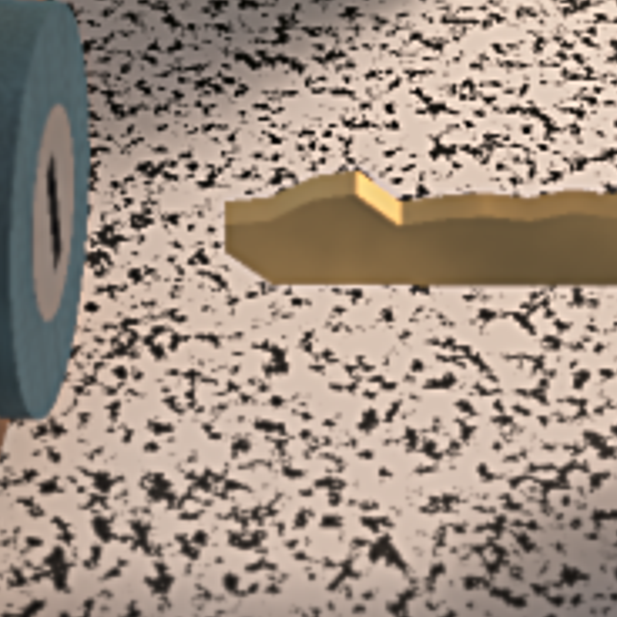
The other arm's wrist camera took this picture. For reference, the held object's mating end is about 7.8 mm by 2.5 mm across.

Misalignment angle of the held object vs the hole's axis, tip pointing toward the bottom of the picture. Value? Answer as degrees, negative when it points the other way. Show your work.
Tip at [225, 227]
20 mm back along its center line: [528, 229]
If it were straight, that would be at [528, 249]
The difference has a component of 20.5 px toward the top of the picture
At about 15.19 px/mm, that's 20.5 / 15.19 = 1.3 mm
Its rear end leans asin(1.3 / 20) = 4° that way, so its tip points toward the bottom of the picture
So: 4
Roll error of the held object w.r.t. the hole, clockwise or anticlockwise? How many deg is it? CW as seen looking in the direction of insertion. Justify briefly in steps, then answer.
Across its tip, its midline runs from [224, 213] to [226, 241]
Matched to the hole, that would run from [224, 212] to [226, 241]
So it's rolled about 2° anticlockwise
So: 2 degrees anticlockwise
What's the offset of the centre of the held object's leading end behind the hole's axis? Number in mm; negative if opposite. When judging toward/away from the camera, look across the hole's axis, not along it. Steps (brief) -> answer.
Tip at [225, 227], hole at [53, 213]
Gap along the axis ≈ 10.6 mm
Pushed straight in, it lands at [63, 215]
Its miss has a component of 10.5 px away from the viewer
Scale that way ≈ 2.77 px/mm
Offset = 10.5 / 2.77 = 3.8 mm
So: 3.8
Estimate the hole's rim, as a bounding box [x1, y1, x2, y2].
[45, 149, 61, 275]
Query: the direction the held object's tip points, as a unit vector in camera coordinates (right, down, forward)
[-1.00, 0.00, -0.05]
